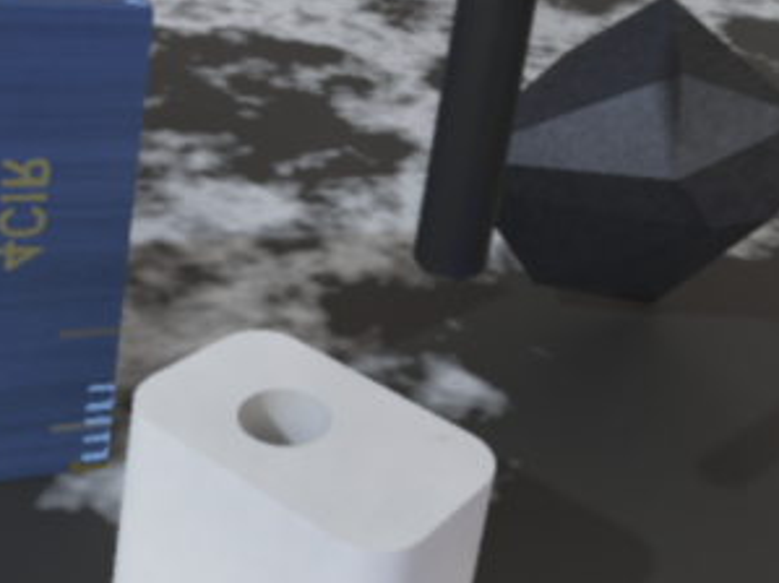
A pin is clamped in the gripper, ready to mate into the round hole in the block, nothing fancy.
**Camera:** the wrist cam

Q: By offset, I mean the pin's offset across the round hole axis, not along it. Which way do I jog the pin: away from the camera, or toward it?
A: away

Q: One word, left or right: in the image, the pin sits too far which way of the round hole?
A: right
